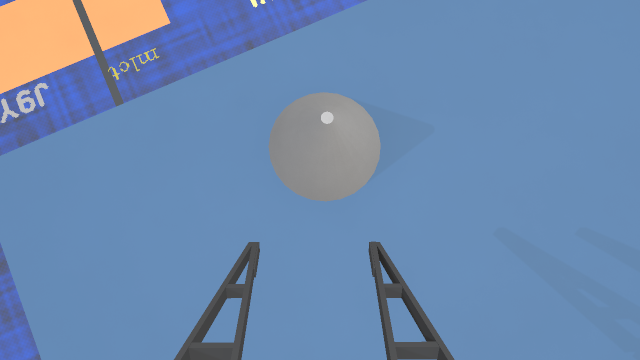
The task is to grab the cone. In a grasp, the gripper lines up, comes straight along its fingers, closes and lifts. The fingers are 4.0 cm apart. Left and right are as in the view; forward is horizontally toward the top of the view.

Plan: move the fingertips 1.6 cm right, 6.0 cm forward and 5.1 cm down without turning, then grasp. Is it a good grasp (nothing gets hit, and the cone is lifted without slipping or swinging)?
No.

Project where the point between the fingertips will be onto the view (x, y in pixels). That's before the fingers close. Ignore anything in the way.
(346, 126)

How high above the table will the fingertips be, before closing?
6.5 cm
